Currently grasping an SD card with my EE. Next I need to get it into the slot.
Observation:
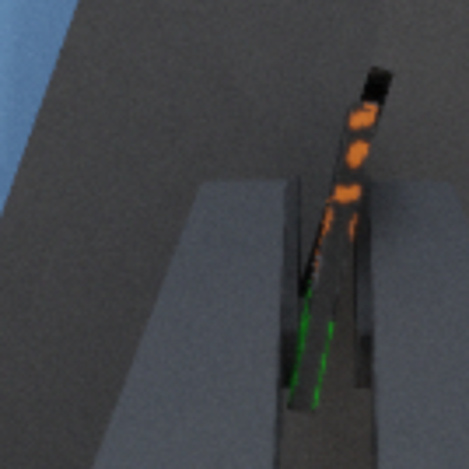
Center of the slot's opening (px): (345, 182)
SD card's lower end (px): (331, 232)
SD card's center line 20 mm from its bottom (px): (332, 245)
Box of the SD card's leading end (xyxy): [295, 112, 366, 353]
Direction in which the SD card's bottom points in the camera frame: [-0.04, 0.08, 1.00]
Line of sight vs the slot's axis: 2.6 degrees
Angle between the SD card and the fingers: 42.8 degrees

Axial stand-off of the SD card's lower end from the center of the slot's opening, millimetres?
Unclear from nearly end-on: roughly 0 to 11 mm. A look from the side would help.
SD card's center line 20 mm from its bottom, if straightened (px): (336, 233)
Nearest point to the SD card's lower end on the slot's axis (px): (346, 182)
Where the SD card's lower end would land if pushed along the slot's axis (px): (331, 232)

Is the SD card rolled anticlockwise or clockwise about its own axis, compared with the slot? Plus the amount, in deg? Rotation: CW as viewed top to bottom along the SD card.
6.0 degrees anticlockwise

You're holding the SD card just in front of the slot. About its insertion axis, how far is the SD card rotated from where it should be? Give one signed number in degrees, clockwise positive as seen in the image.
-6.0°

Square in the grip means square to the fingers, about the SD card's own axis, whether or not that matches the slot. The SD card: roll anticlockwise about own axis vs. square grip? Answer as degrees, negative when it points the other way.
-11.8

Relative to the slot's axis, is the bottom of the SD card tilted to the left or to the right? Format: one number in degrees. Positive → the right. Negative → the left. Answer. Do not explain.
0.9

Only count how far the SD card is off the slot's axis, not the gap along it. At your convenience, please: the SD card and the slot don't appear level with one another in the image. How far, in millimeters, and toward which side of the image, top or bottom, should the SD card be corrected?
Toward the top, 5 mm

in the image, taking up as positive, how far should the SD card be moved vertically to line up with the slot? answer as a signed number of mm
+5 mm

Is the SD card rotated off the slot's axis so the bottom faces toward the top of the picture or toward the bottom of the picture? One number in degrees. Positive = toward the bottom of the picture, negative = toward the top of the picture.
-3.0

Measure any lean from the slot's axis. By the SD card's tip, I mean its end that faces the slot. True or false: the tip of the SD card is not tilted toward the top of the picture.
False
